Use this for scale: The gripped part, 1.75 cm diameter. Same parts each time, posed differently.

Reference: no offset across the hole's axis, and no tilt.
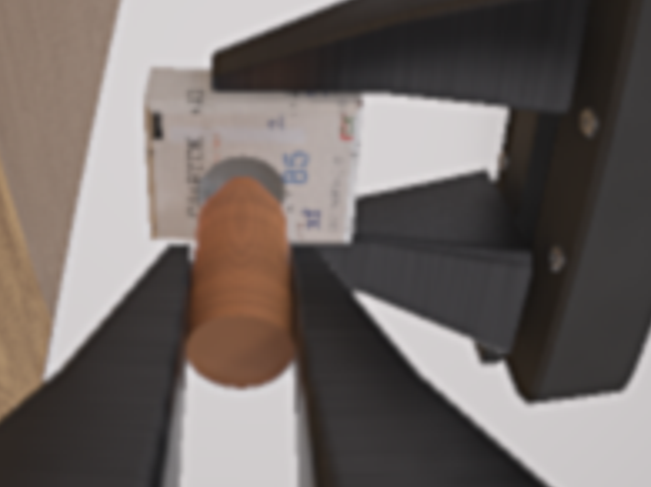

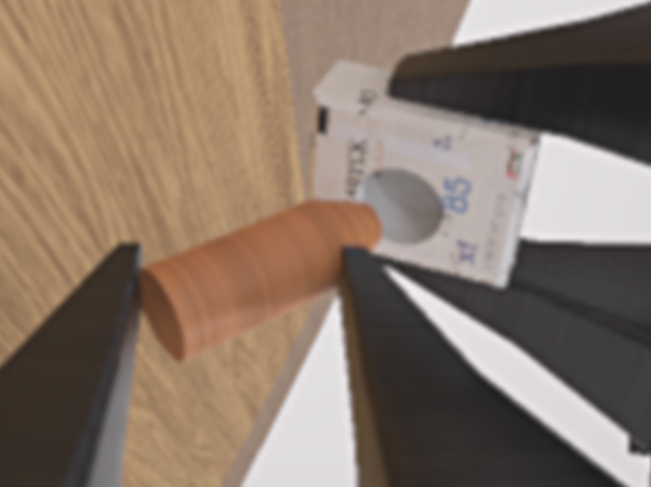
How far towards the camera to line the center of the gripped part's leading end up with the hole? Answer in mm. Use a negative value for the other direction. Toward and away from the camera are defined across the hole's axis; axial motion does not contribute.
+4.3

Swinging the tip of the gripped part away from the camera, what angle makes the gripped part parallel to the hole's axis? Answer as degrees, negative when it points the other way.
+12.0

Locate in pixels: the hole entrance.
[399, 207]

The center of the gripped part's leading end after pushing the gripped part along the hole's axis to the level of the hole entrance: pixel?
[374, 213]

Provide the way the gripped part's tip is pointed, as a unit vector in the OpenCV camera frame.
[0.83, -0.27, 0.48]

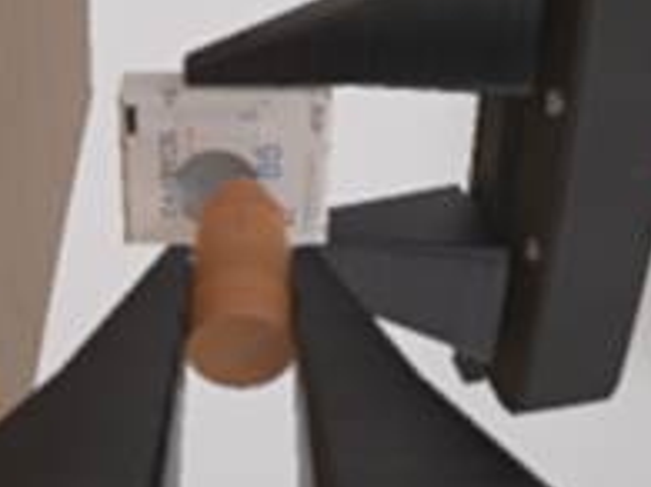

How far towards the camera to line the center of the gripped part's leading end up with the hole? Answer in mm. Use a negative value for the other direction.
+0.5

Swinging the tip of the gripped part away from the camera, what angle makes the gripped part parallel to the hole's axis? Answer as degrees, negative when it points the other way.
+8.7

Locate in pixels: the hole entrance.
[215, 189]

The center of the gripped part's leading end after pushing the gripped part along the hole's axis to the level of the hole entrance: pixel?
[242, 190]

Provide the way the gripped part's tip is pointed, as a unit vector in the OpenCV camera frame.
[-0.01, -0.45, 0.89]

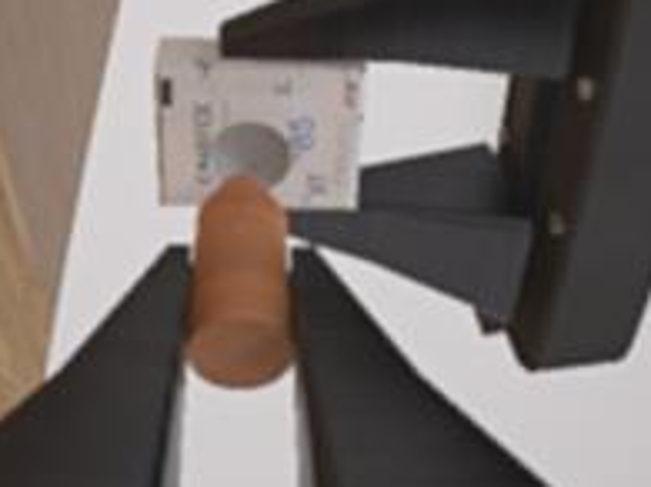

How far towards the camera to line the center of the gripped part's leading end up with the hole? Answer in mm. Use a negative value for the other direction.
+2.8

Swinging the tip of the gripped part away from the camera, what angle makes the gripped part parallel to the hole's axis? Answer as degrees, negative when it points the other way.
+1.6

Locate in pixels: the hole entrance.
[249, 158]

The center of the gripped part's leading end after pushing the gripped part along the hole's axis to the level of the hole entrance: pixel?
[241, 169]

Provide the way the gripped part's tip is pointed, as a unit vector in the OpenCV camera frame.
[-0.01, -0.48, 0.88]

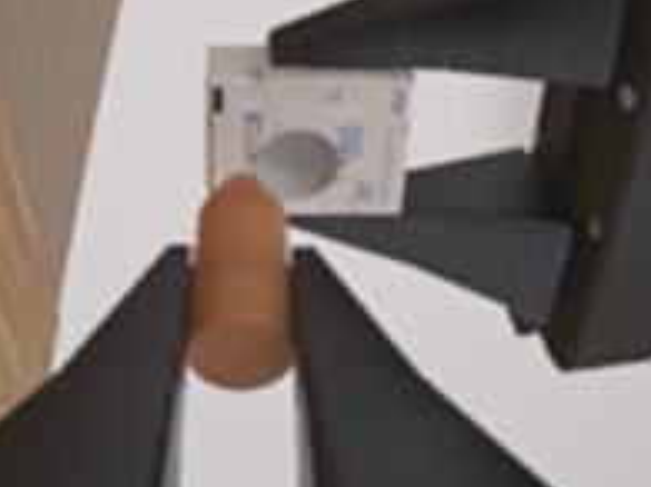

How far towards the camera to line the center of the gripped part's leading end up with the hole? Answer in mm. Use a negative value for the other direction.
-0.6

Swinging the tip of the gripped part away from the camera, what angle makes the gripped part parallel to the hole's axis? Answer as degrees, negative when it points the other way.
+2.5

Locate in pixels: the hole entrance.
[298, 165]

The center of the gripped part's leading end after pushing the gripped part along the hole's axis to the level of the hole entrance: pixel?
[242, 165]

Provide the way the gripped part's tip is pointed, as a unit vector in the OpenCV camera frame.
[-0.01, -0.49, 0.87]

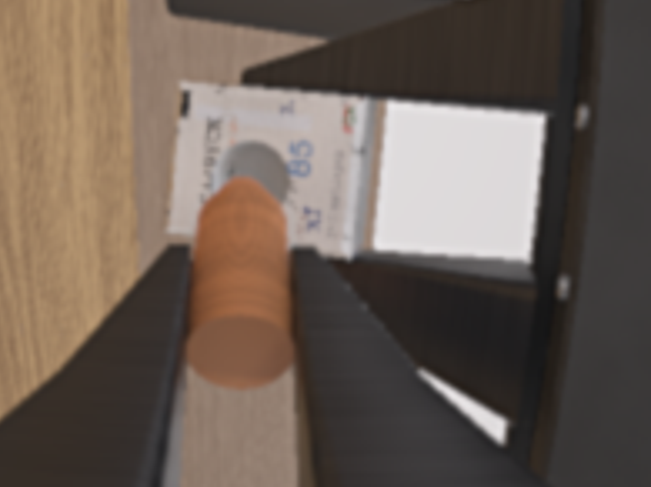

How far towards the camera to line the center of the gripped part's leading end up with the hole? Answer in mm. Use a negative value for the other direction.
-1.7

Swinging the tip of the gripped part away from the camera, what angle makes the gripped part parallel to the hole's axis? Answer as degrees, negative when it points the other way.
-10.3

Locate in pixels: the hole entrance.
[250, 181]

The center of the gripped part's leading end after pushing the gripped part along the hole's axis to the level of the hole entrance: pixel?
[259, 189]

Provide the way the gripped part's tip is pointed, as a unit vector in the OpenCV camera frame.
[-0.01, -0.45, 0.89]

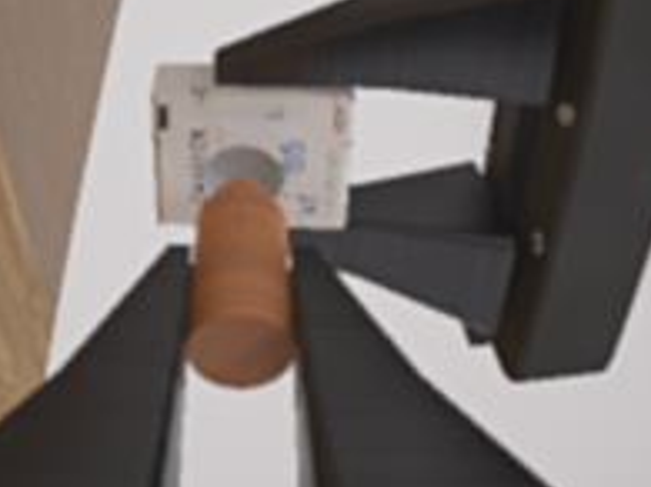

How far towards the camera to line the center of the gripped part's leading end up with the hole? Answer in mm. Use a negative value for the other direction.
-5.1

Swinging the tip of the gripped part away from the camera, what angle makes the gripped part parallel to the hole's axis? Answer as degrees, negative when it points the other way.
+0.3

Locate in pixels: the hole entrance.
[242, 180]

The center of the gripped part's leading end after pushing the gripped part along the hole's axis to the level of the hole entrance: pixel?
[241, 160]

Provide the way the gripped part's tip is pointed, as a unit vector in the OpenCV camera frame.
[-0.01, -0.45, 0.89]

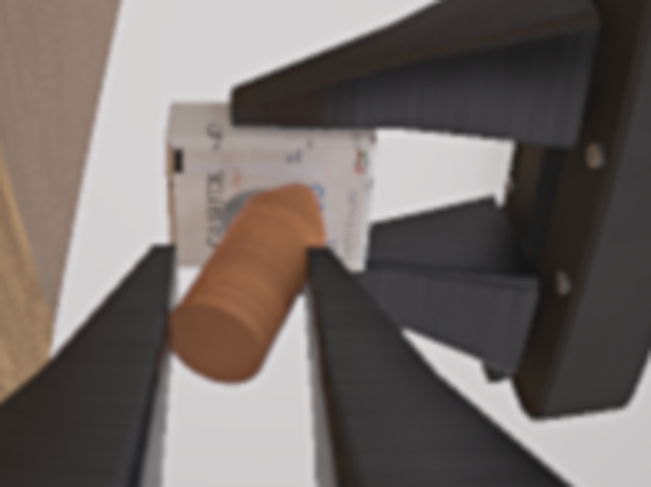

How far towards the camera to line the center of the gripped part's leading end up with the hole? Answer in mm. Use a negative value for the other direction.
-7.9

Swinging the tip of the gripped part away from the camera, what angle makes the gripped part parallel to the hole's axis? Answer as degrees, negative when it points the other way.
-2.7

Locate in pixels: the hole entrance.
[260, 223]

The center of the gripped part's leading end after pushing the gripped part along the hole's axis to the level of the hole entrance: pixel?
[298, 190]

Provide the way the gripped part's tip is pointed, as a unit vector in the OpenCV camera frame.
[0.34, -0.40, 0.85]
